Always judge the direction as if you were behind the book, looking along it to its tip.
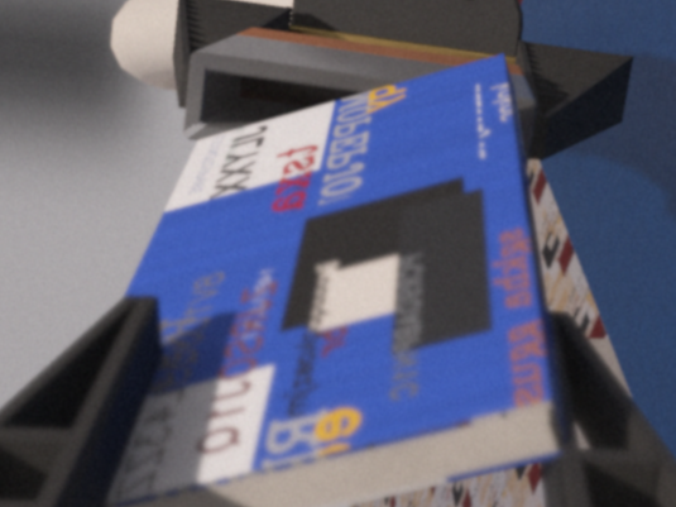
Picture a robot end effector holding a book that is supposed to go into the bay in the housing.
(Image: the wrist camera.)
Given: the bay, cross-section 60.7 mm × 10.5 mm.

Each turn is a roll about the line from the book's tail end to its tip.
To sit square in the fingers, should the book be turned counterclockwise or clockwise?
clockwise
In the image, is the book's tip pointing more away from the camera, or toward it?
away
